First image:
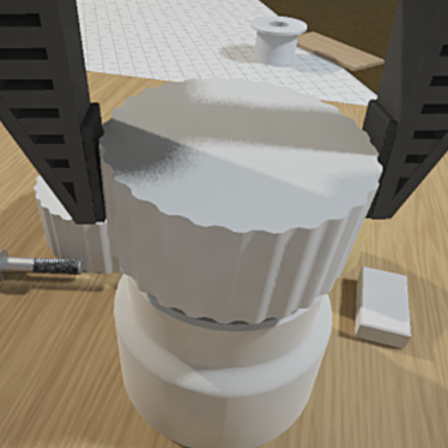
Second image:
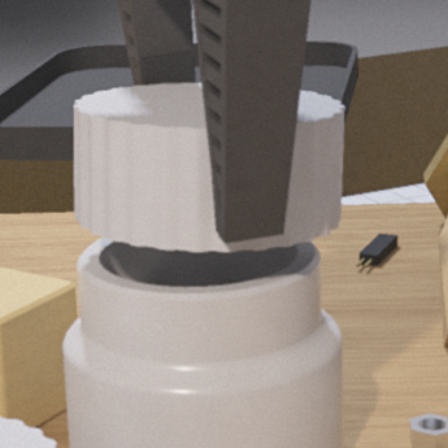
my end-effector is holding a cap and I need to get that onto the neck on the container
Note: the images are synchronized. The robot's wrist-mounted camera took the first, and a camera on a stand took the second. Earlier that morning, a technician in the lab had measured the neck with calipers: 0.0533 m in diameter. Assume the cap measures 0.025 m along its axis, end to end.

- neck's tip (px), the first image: [227, 246]
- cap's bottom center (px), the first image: [227, 226]
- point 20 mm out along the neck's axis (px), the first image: [233, 181]
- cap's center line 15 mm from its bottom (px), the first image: [234, 176]
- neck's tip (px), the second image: [197, 252]
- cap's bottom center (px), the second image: [206, 215]
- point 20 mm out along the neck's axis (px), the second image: [194, 164]
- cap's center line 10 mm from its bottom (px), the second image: [207, 171]
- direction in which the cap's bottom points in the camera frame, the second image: [0.00, 0.98, 0.20]
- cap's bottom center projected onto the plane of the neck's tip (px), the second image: [208, 253]
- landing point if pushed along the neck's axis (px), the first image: [224, 251]
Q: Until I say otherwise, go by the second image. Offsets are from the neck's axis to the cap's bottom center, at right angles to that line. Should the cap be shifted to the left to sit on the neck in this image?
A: Yes
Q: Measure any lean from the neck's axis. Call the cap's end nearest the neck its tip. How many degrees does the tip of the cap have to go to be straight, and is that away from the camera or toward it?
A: 3°, away from the camera
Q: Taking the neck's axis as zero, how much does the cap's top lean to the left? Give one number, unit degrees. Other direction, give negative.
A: -3
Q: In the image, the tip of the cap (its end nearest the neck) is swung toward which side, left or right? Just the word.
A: left
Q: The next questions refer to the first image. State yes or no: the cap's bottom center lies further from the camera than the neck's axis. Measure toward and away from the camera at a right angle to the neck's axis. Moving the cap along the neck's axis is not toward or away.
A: no
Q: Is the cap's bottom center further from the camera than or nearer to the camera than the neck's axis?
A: nearer
